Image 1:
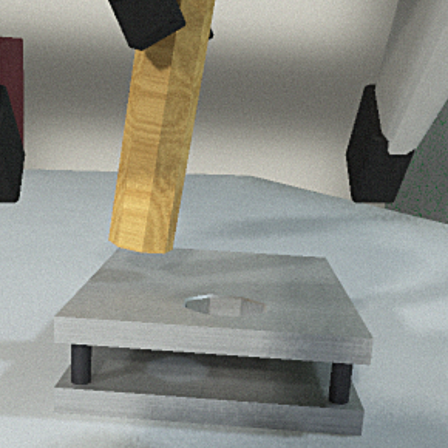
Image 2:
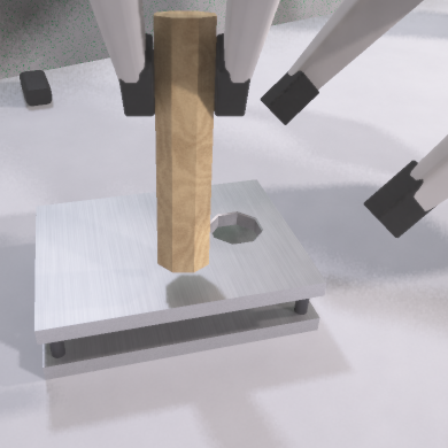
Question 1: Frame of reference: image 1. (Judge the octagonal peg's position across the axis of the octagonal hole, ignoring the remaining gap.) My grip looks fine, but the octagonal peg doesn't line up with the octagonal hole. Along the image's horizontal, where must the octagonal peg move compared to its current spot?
To the right of it.

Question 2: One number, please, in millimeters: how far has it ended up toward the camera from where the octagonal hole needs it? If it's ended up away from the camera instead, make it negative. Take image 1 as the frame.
-30.0 mm

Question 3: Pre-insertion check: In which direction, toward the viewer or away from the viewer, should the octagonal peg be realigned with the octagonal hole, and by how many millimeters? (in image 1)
Toward the viewer, 30.0 mm

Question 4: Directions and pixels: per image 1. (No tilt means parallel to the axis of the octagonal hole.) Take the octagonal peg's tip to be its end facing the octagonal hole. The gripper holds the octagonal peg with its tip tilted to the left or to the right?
The tip is tilted to the left.

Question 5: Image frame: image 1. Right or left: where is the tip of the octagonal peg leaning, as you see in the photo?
left

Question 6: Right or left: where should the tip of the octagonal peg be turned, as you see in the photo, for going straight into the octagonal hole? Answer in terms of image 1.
right

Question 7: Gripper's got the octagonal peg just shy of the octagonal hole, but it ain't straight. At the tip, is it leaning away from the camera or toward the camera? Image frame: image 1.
Away

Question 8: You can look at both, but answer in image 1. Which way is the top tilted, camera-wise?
Toward the camera.
